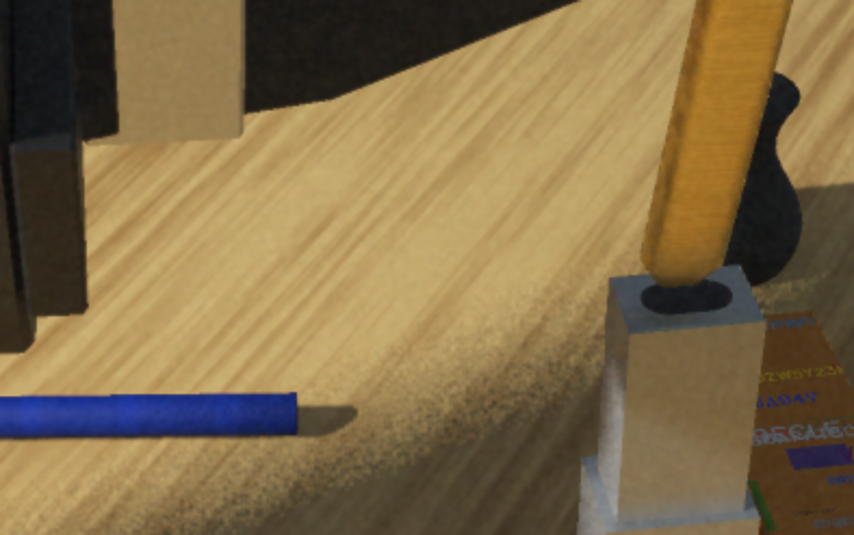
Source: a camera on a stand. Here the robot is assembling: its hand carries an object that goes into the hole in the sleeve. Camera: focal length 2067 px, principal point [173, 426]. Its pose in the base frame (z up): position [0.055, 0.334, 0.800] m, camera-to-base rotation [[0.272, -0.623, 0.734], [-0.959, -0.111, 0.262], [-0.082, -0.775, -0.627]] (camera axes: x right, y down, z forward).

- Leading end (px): [677, 276]
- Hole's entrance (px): [686, 297]
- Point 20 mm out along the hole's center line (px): [697, 178]
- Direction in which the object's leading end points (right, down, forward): [0.02, 0.63, 0.77]
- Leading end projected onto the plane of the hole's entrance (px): [675, 297]
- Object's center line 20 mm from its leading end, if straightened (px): [687, 155]

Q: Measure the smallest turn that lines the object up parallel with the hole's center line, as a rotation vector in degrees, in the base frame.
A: [-7, 10, 0]

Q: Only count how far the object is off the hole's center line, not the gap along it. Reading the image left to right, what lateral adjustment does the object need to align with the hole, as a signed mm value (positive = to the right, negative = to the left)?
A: +1.5 mm

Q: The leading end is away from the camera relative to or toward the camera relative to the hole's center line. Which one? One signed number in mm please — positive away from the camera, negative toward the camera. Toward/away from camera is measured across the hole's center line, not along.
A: -0.4

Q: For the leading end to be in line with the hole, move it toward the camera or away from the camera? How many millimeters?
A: 0.4 mm away

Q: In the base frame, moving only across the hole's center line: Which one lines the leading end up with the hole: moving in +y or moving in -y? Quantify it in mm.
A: 1.5 mm -y

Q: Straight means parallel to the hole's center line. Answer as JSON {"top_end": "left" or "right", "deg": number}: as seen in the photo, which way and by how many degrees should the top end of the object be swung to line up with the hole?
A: {"top_end": "left", "deg": 6}

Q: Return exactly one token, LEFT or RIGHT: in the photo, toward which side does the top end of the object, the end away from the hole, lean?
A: RIGHT

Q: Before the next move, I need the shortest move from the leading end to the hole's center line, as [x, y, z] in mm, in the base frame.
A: [0.5, -1.5, 0.0]

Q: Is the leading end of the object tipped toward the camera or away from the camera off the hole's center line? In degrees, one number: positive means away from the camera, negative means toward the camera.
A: 11

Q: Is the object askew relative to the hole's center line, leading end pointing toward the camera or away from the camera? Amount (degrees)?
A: 11° away

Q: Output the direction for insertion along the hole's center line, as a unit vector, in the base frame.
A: [0.00, 0.00, -1.00]
